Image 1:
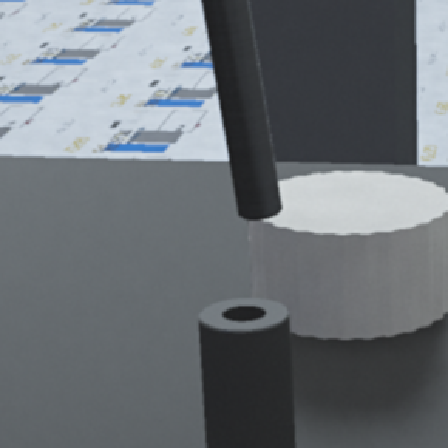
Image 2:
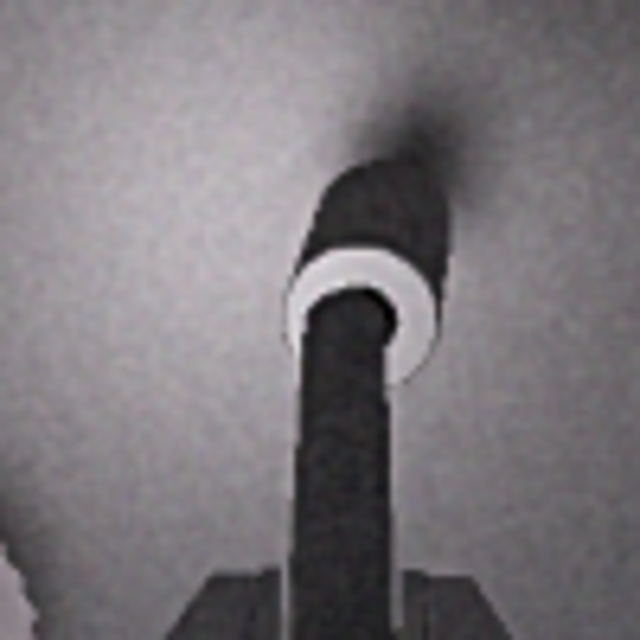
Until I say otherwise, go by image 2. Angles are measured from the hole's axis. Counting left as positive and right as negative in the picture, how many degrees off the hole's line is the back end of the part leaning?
-6°
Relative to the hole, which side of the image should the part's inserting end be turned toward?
Right
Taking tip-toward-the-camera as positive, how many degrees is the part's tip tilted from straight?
3 degrees
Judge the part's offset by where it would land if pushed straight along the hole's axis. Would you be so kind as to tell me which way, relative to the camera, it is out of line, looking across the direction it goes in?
Toward the camera
